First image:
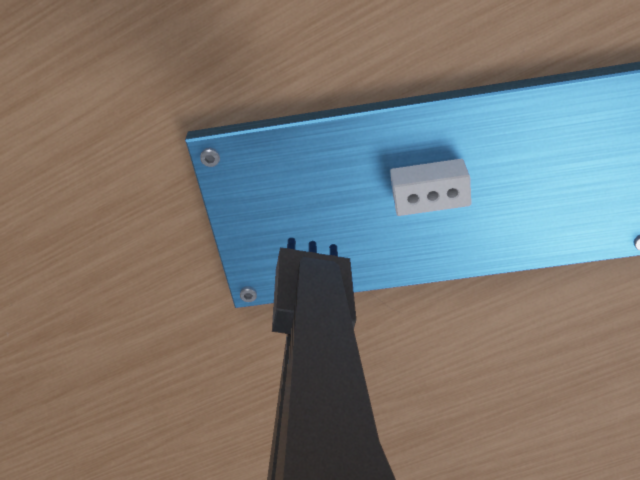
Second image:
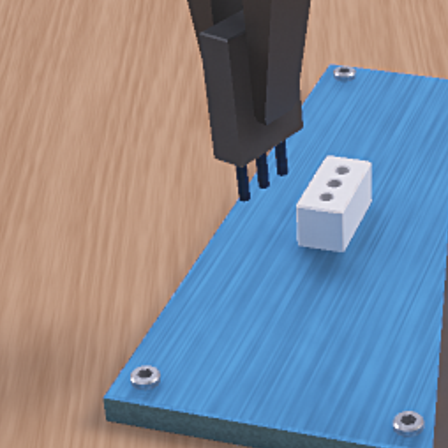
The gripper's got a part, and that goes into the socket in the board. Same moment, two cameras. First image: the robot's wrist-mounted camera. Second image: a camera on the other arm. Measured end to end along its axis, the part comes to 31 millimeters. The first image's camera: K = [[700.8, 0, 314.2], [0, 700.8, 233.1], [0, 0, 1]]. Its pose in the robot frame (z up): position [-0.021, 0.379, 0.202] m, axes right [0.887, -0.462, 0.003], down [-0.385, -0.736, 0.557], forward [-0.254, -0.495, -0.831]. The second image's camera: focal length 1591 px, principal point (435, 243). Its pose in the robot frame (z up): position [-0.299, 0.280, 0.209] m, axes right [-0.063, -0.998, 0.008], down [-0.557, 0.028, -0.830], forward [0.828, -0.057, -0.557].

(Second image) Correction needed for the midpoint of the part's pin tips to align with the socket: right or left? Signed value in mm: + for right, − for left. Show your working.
Tip at (264, 185), socket at (334, 182)
Gap along the axis ≈ 17.5 mm
Pushed straight in, it lands at (269, 269)
Its miss has a component of 68.9 px left
Scale that way ≈ 5.39 px/mm
Offset = 68.9 / 5.39 = 12.8 mm
=> 12.8

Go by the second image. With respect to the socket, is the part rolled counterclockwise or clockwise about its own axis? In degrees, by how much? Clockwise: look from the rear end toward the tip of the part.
Clockwise, 20 degrees

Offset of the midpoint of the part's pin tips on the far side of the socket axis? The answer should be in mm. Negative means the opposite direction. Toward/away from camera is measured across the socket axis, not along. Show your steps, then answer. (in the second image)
The second image: tip at (264, 185), socket at (334, 182)
The first image: tip at (312, 244), socket at (432, 196)
Let g be the gap along the axis, d the offset away from the second image's camera, and s the offset to the right in the second image
s ≈ -12.8 mm
In the second image it looks -0.2 mm out along the axis: 0.85 g + 0.52 d + 0.01 s = -0.2
In the first image it looks -30.3 mm across the axis (right is positive): 0.98 d + 0.19 s = -30.3
Solving: g = 17.3 mm, d = -28.4 mm
=> -28.4
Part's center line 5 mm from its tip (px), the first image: (312, 255)
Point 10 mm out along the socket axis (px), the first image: (438, 217)
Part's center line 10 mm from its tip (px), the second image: (258, 134)
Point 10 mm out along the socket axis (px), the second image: (332, 137)
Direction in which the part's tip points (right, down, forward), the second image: [0.03, 0.84, 0.53]
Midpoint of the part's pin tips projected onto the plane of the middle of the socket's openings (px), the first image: (312, 205)
